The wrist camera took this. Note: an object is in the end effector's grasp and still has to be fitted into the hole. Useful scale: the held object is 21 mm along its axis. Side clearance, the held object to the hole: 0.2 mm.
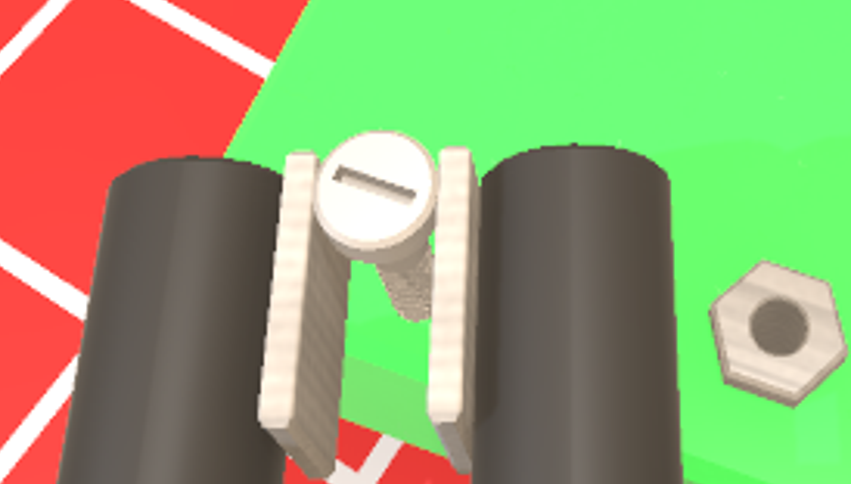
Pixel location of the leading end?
(419, 295)
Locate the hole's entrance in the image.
(779, 326)
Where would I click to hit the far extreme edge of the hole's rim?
(777, 298)
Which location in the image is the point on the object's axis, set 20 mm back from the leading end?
(377, 191)
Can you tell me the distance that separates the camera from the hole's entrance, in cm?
12.4 cm
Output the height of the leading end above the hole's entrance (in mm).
9.1 mm
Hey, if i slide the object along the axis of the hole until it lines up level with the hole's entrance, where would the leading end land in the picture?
(431, 337)
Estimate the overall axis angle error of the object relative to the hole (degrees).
2°
